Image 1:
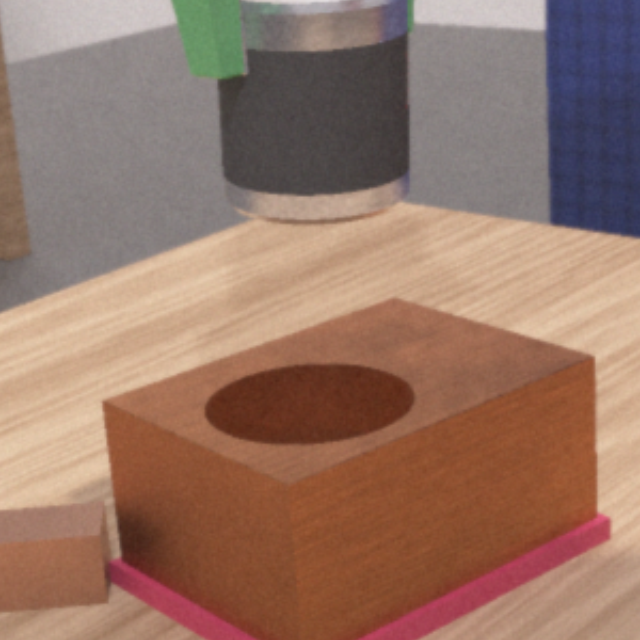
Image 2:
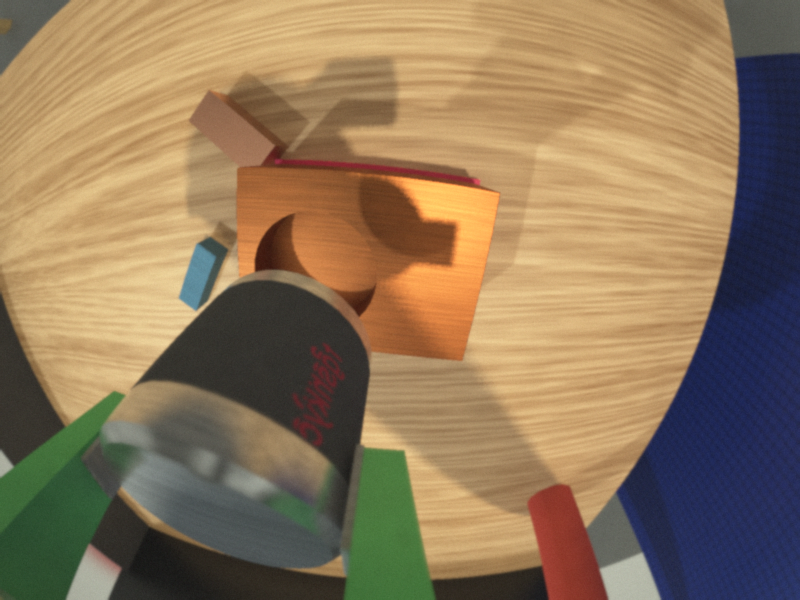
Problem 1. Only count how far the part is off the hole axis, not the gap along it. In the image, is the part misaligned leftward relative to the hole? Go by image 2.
No
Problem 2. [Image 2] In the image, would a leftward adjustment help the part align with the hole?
Yes
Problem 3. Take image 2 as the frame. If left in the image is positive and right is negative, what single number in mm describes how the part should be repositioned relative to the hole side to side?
+7.0 mm
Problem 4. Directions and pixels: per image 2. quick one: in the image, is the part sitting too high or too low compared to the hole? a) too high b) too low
b
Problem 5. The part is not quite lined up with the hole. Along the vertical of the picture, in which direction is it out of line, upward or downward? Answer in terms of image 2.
Downward
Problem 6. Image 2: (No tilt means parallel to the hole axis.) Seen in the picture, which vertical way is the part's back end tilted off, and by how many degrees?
Down, 3°
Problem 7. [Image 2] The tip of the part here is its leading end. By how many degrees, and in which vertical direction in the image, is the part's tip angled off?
3° up
